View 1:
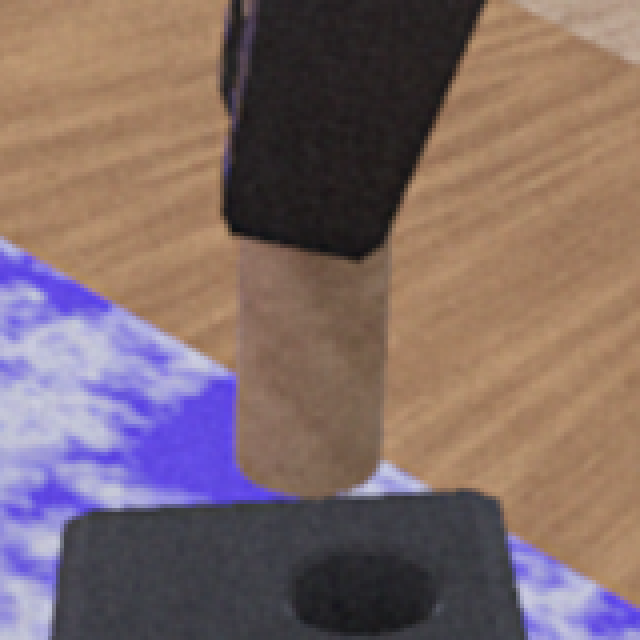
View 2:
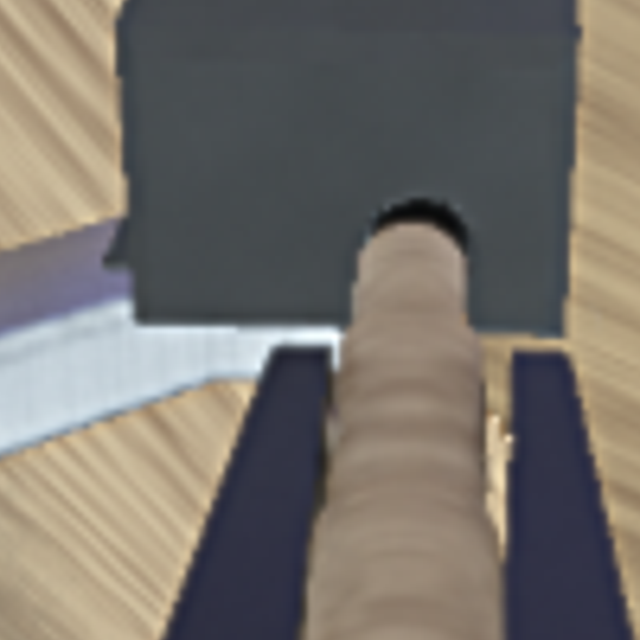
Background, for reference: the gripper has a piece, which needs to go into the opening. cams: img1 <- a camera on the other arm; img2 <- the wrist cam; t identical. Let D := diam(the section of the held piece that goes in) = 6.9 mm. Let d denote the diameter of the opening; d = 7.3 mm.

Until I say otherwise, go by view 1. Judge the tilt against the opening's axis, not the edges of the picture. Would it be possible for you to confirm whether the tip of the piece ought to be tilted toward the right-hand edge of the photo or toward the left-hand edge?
It ought to be tilted toward the right-hand edge.
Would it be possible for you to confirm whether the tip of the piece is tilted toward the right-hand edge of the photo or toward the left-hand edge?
It is tilted toward the left-hand edge.
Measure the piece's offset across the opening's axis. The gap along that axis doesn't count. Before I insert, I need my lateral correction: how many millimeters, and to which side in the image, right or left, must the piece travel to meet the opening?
2 mm, right
